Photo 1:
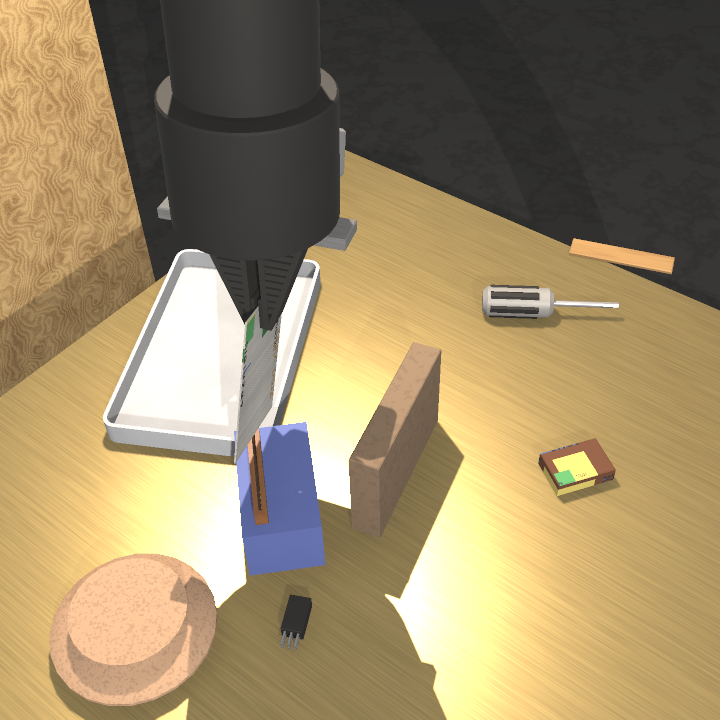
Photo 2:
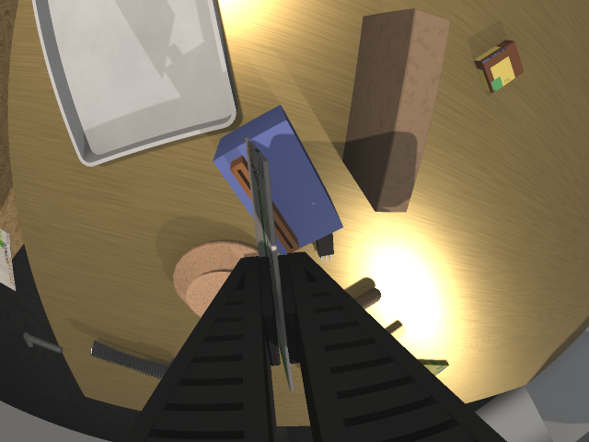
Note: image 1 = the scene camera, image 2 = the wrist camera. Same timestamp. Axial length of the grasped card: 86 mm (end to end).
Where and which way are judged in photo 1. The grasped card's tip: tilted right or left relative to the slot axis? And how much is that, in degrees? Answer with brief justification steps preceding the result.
Tip at (253, 434)
50 mm back along its center line: (260, 357)
If it were straight, that would be at (243, 370)
The difference has a component of 19.7 px right
At about 1.99 px/mm, that's 19.7 / 1.99 = 9.9 mm
Its rear end leans asin(9.9 / 50) = 11° that way, so its tip points left
=> 11° left
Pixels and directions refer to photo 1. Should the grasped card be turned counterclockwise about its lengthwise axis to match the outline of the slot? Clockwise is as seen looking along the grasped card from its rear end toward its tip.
Yes
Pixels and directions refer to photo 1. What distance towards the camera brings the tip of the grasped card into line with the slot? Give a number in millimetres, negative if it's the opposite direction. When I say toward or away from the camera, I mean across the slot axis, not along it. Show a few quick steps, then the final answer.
Photo 1: tip at (253, 434), slot at (256, 468)
Photo 2: tip at (252, 196), slot at (267, 212)
Let g be the gap along the axis, d the offset away from photo 1's camera, and s the offset to the right in photo 1
s ≈ 1.7 mm
In photo 1 it looks 18.3 mm out along the axis: 0.62 g + 0.79 d = 18.3
In photo 2 it looks -7.9 mm out along the axis: 0.53 g - 0.74 d - 0.41 s = -7.9
Solving: g = 8.9 mm, d = 16.1 mm
=> 16.1
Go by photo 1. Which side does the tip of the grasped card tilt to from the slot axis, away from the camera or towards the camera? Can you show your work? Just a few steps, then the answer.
Tip at (253, 434)
50 mm back along its center line: (260, 357)
If it were straight, that would be at (243, 370)
The difference has a component of 12.8 px away from the camera
At about 1.42 px/mm, that's 12.8 / 1.42 = 9.0 mm
Its rear end leans asin(9.0 / 50) = 10° that way, so its tip points towards the camera
=> Towards
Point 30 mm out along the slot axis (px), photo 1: (250, 432)
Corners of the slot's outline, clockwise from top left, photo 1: (251, 430), (254, 429), (261, 509), (258, 509)
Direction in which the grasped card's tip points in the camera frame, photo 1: [-0.13, 0.82, 0.56]
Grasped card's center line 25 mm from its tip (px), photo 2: (256, 212)
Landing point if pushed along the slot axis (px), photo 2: (252, 187)
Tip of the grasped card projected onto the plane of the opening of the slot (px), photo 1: (255, 444)
